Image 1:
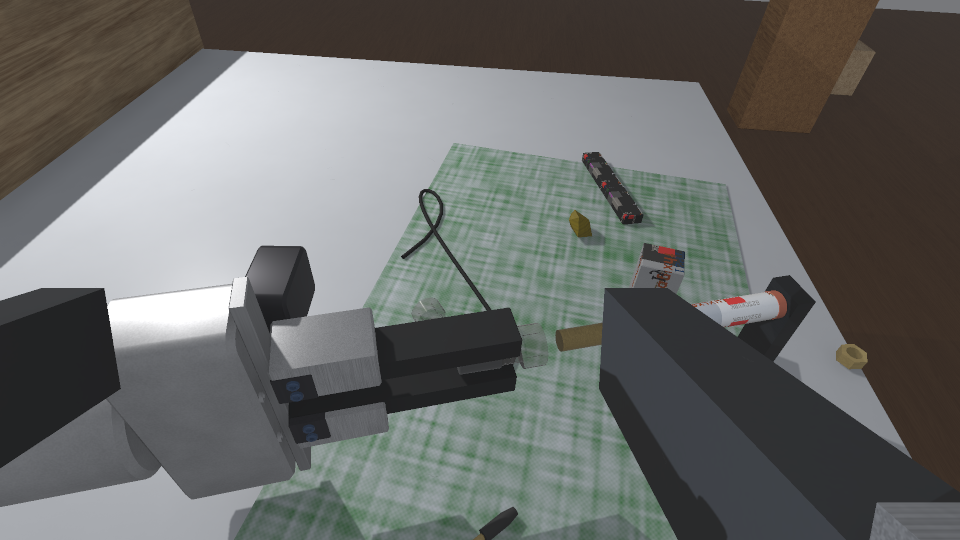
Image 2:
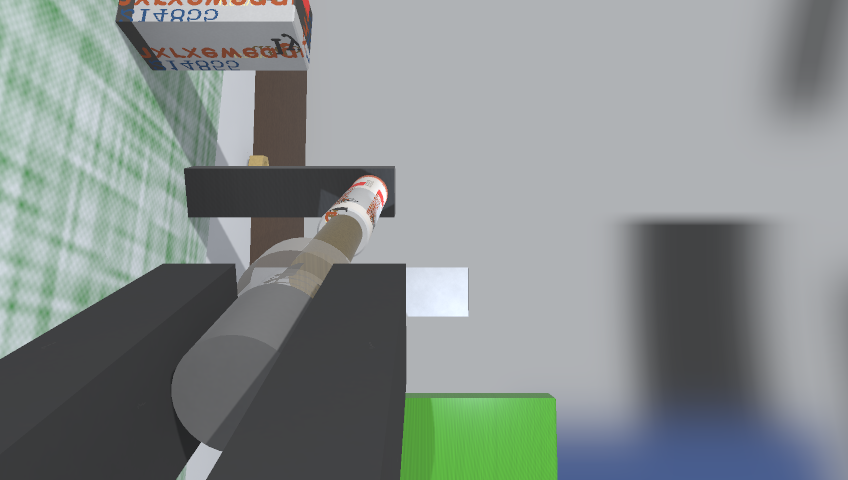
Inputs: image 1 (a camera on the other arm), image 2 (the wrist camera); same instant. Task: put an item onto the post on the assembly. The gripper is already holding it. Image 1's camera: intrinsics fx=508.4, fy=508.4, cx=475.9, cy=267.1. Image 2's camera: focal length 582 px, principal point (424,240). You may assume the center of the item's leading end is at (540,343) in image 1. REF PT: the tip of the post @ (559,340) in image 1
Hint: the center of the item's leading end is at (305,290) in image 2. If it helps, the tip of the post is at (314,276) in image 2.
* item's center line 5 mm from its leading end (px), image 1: (531,345)
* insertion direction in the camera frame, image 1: [0.97, -0.13, 0.19]
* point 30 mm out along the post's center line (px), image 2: (282,325)
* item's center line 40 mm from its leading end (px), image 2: (247,379)
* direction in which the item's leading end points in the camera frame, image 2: [0.00, -0.22, 0.98]
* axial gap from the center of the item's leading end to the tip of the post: 10.2 mm
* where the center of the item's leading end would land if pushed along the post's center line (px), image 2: (314,276)
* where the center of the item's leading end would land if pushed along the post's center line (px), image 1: (559,340)
